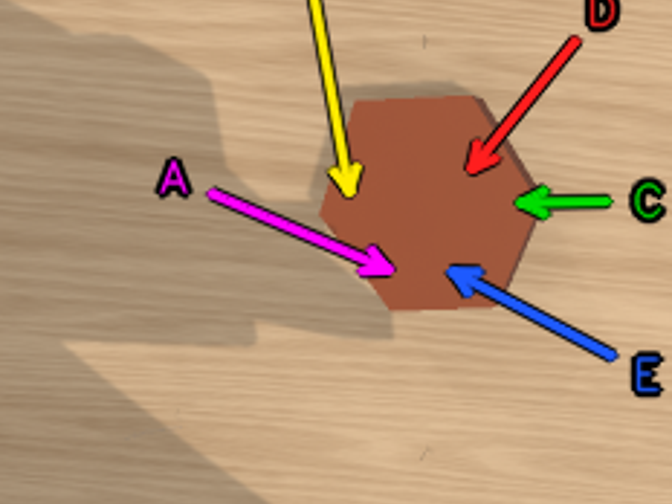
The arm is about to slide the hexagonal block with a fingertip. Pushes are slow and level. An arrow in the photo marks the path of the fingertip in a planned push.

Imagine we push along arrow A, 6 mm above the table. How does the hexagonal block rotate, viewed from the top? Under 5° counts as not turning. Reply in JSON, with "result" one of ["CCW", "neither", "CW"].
{"result": "CCW"}
